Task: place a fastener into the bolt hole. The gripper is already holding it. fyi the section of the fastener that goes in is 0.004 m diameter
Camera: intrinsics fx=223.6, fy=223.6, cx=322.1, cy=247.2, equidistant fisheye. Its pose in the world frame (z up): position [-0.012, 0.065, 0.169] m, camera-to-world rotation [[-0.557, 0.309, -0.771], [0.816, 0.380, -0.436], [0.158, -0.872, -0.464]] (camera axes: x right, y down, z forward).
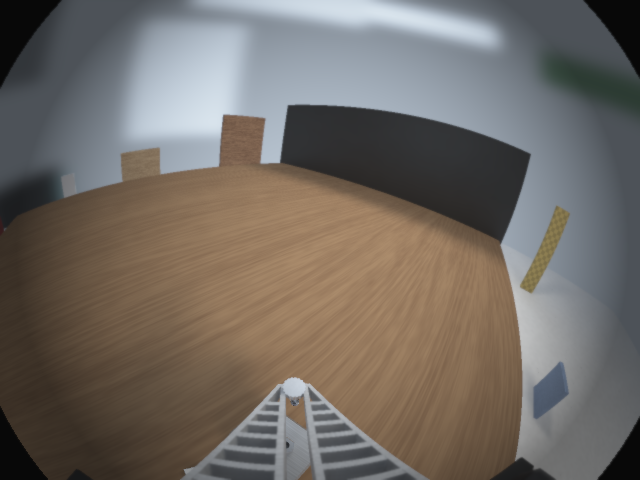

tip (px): (294, 402)
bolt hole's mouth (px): (285, 445)
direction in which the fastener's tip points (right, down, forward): [-0.08, 0.87, 0.48]
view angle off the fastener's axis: 21°
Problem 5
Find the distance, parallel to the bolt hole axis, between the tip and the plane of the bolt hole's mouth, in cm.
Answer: Can't tell exactly from nearly end-on: probably 2.10 to 3.60 cm. A look from the side would settle it.
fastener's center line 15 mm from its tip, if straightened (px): (297, 390)
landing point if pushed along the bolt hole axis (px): (291, 421)
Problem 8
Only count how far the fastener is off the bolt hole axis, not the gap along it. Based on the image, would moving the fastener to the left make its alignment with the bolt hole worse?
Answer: No
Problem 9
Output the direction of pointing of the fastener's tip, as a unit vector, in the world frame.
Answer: [-0.05, 0.06, -1.00]
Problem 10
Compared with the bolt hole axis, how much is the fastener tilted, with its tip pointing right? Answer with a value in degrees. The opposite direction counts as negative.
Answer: 4
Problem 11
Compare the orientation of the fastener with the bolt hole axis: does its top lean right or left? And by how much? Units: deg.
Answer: left, 4°
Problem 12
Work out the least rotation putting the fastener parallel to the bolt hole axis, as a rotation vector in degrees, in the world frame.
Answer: [-3, -3, 0]
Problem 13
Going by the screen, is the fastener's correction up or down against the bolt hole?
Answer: The correction is down on the screen.
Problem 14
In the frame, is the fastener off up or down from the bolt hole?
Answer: up
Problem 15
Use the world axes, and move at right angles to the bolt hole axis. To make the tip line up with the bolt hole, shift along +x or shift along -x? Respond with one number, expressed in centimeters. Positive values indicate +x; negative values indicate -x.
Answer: 1.43
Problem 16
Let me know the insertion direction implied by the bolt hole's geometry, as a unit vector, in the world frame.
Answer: [0.00, 0.00, -1.00]
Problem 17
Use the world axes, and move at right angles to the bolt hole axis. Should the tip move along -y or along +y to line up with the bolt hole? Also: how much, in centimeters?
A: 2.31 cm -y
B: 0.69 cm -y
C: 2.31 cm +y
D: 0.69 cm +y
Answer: D
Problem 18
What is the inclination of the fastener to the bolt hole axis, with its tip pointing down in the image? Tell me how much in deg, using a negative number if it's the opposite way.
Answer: -1
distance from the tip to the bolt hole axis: 1.59 cm
